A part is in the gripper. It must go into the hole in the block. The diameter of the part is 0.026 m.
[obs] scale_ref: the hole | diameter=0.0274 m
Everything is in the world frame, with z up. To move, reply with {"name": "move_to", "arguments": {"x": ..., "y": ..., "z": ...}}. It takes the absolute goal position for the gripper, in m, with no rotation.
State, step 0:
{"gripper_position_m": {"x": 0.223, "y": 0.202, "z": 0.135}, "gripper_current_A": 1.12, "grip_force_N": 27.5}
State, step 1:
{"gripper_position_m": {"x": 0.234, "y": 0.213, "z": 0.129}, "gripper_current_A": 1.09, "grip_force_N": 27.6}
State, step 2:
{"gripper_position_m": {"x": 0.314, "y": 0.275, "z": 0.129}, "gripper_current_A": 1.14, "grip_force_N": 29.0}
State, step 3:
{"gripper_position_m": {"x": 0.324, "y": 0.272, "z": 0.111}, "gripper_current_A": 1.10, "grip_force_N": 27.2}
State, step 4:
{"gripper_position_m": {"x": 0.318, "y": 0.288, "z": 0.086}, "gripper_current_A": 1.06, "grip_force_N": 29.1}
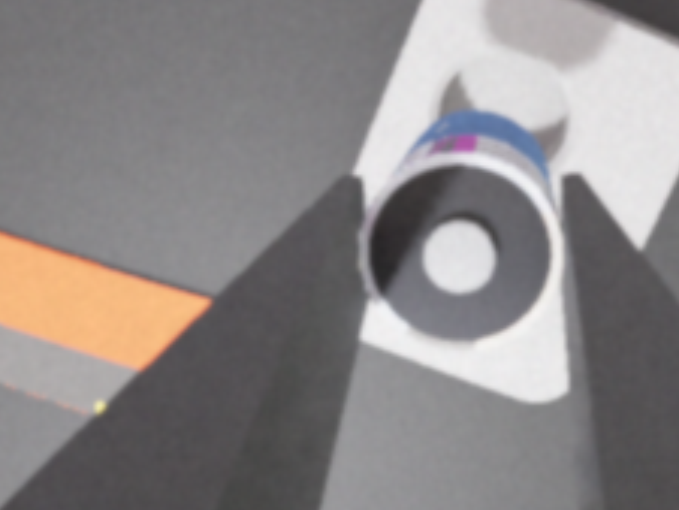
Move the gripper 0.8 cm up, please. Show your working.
Now at {"x": 0.318, "y": 0.288, "z": 0.086}
Move by {"x": 0.000, "y": 0.000, "z": 0.008}
x: 0.318 + 0.000 = 0.318
y: 0.288 + 0.000 = 0.288
z: 0.086 + 0.008 = 0.094
So: {"name": "move_to", "arguments": {"x": 0.318, "y": 0.288, "z": 0.094}}
